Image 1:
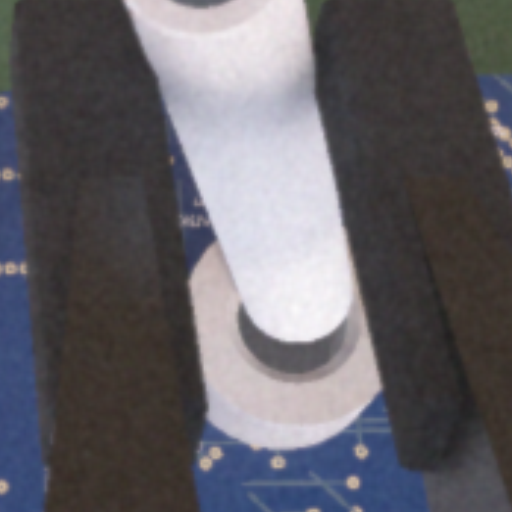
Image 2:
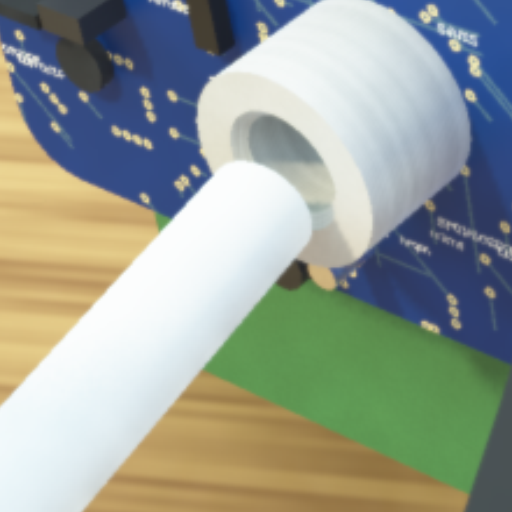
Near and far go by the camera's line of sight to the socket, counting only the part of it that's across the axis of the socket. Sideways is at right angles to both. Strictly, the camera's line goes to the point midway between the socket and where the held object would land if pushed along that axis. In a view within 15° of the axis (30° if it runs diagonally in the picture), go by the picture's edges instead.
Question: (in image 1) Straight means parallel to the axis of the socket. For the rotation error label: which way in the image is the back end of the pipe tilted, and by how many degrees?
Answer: Left, 11°

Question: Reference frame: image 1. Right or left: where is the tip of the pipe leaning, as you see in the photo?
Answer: right

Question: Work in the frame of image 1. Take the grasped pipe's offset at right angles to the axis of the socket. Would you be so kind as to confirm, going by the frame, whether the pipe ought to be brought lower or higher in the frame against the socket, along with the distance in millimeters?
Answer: Lower, 2.4 mm
